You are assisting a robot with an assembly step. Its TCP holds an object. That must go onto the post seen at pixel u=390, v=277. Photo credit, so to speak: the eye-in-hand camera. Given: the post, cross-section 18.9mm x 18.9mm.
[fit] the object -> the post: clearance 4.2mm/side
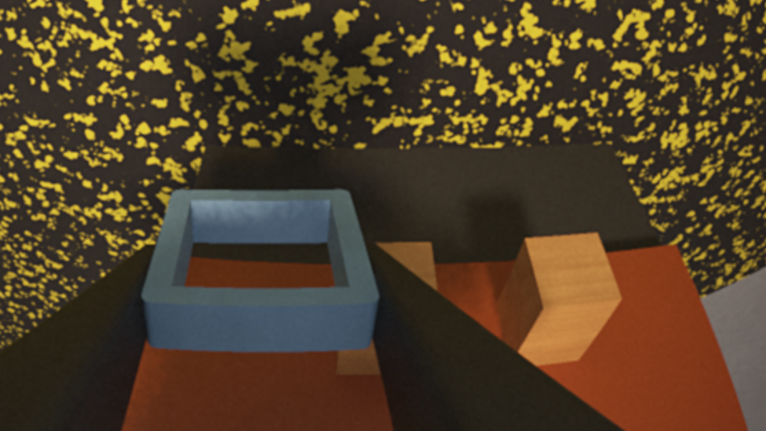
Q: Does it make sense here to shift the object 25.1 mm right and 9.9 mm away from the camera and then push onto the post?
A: Not yet. Tilt the object's rear end 16.2° toward the camera, pivoting on its leading end. Roll it 6.5° clockwise, as seen from its rear end. Then make that move, and push it straight on.
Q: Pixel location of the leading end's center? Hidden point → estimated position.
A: [260, 284]
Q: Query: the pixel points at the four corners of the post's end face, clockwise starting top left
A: [345, 242], [431, 242], [440, 315], [344, 315]
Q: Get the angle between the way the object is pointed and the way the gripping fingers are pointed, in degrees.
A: 82.0°
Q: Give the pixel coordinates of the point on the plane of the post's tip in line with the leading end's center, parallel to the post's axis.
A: [262, 311]
